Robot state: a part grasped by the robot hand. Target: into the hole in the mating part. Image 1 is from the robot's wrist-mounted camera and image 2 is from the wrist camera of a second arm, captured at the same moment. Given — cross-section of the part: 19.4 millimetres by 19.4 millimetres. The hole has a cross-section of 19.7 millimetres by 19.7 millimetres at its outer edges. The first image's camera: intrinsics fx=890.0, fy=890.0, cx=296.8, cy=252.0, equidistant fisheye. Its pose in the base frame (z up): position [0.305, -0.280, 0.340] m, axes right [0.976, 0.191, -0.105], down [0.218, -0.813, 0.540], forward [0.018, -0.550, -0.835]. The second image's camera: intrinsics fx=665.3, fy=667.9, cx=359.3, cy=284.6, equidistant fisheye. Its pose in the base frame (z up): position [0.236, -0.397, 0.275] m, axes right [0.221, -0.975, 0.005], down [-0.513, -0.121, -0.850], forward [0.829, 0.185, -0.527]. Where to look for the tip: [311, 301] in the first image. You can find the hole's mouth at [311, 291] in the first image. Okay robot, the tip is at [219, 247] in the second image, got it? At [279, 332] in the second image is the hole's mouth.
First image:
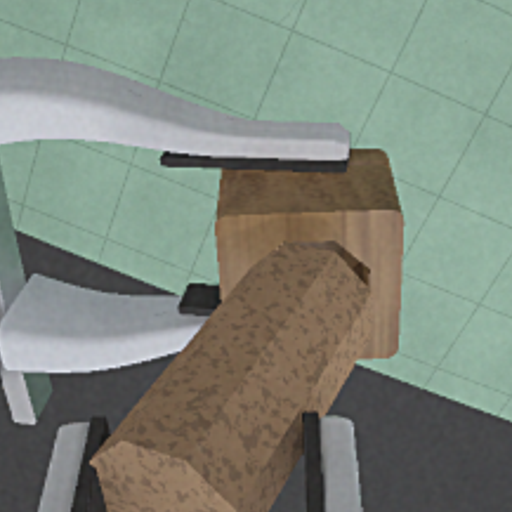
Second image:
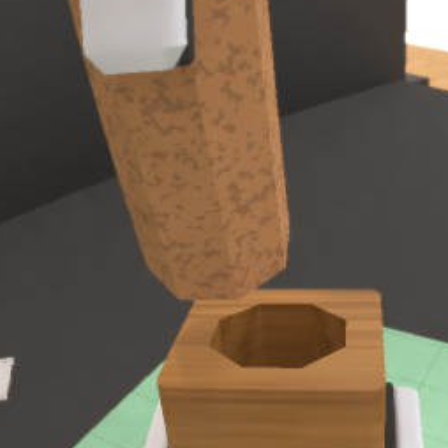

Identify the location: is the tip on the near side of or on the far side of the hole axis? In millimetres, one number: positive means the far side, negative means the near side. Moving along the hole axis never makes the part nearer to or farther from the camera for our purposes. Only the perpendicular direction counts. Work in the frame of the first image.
-7.8
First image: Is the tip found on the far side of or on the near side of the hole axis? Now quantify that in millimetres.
near side, 7.8 mm
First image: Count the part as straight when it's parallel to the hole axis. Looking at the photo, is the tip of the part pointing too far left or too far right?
It's pointing too far right.
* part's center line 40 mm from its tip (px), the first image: [184, 481]
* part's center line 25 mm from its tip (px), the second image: [188, 96]
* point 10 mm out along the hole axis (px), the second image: [275, 270]
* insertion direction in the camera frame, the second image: [0.00, 0.91, 0.41]
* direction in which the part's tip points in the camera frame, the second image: [0.00, 0.66, 0.75]
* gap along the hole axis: 13.7 mm
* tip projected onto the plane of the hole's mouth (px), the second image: [227, 333]
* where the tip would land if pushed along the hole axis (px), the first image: [308, 252]
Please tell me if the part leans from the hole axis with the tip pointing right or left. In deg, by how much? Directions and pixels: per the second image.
right, 4.5°
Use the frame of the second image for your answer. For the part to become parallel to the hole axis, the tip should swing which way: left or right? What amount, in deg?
left, 4.5°
